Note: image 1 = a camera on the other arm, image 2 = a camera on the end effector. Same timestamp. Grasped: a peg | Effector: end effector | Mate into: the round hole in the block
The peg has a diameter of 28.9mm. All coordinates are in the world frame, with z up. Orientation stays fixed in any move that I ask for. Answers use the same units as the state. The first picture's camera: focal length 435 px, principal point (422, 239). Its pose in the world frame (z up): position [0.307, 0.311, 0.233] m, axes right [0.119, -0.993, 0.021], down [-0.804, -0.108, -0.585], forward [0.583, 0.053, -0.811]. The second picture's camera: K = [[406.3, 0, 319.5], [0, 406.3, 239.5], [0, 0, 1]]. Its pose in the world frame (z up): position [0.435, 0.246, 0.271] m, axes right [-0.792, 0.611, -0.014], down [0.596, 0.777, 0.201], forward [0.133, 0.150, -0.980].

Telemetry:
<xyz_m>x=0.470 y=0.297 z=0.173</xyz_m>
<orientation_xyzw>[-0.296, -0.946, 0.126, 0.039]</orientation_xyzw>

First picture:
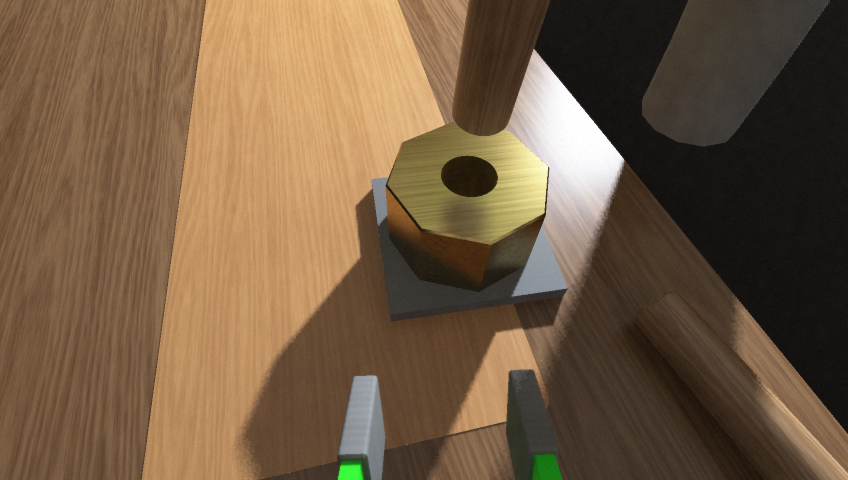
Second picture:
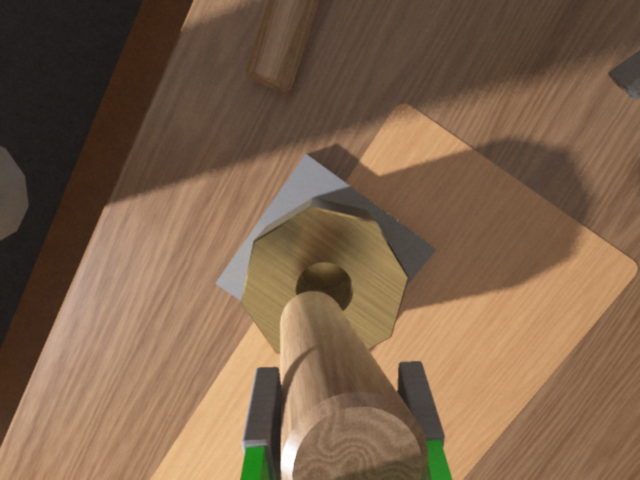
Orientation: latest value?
[-0.296, -0.946, 0.126, 0.039]
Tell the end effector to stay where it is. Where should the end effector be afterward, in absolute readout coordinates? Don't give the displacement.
x=0.470 y=0.297 z=0.173
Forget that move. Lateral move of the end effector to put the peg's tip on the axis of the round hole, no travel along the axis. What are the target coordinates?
x=0.464 y=0.298 z=0.173
